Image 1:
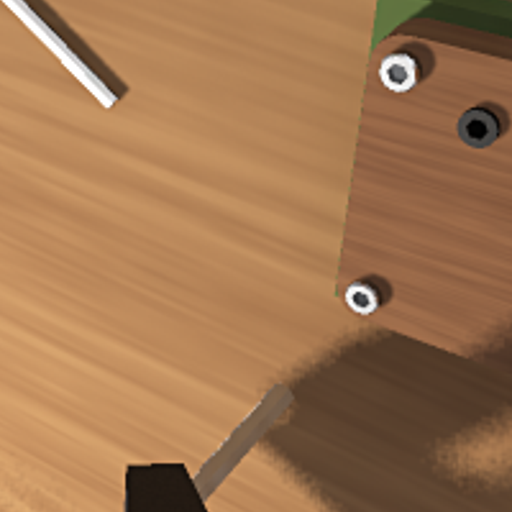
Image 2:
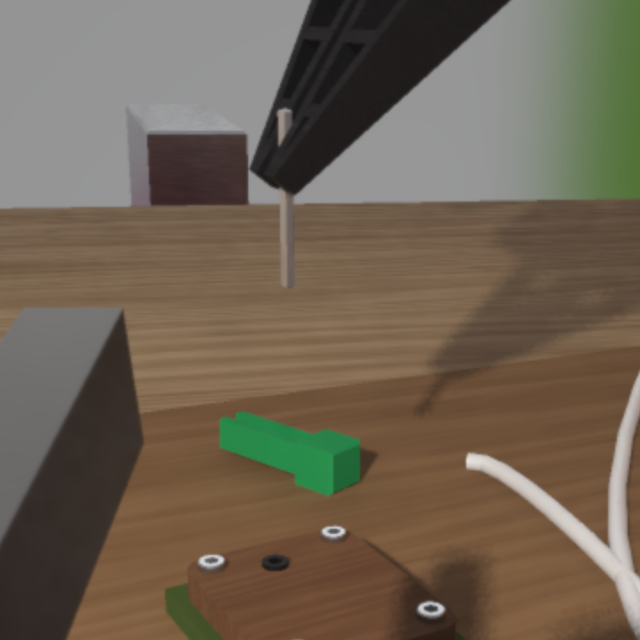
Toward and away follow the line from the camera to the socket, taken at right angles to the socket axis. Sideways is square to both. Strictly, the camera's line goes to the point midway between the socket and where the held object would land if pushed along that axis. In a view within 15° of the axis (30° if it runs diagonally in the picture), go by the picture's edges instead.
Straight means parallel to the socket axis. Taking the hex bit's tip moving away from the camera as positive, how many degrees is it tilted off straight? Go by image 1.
-5.1°
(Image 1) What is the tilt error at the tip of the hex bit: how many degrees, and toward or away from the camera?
5.1° toward the camera
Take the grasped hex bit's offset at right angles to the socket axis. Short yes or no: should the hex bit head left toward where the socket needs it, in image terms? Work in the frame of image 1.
Yes
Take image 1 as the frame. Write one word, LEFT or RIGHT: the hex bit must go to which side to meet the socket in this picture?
LEFT
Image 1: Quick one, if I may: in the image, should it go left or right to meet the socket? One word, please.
left
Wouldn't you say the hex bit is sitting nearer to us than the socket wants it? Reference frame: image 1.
No
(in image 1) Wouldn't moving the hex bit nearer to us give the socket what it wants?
Yes
